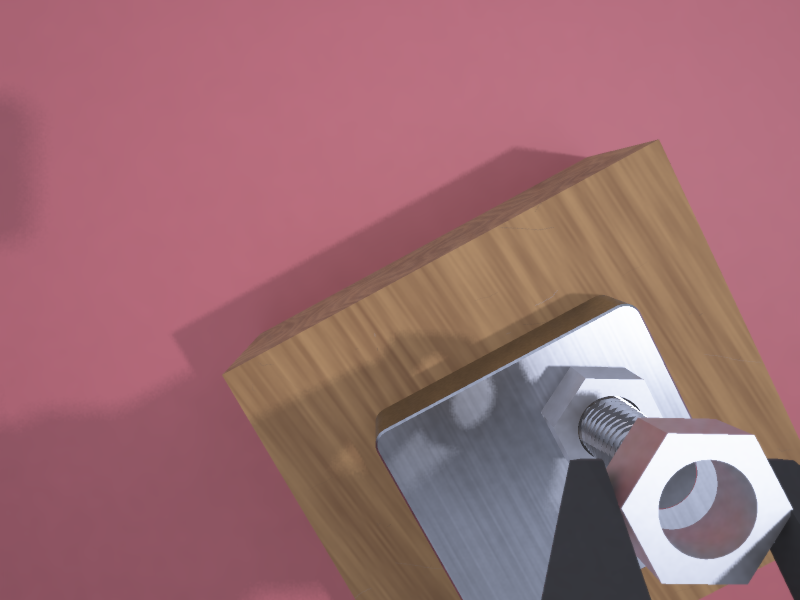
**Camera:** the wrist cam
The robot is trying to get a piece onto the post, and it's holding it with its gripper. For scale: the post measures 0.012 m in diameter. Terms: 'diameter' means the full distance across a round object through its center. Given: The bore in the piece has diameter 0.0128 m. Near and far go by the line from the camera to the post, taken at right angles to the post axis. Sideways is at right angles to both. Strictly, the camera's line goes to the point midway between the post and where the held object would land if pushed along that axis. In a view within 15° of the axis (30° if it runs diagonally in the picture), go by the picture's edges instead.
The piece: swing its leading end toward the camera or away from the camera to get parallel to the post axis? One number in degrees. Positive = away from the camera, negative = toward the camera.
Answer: -4.0
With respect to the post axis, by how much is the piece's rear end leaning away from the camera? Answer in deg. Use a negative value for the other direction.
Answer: -4.0
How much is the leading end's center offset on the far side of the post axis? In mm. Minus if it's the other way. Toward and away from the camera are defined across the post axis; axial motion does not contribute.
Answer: -3.5
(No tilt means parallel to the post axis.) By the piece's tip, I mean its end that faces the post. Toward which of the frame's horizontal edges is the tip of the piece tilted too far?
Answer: Toward the bottom edge
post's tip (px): (662, 475)
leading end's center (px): (673, 484)
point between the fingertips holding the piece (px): (672, 472)
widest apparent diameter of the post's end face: 74 px
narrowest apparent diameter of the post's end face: 68 px
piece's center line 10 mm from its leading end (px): (707, 509)
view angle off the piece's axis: 28.6 deg
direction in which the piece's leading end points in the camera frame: [-0.03, -0.03, 1.00]
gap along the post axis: 9.3 mm
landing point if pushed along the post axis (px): (646, 460)
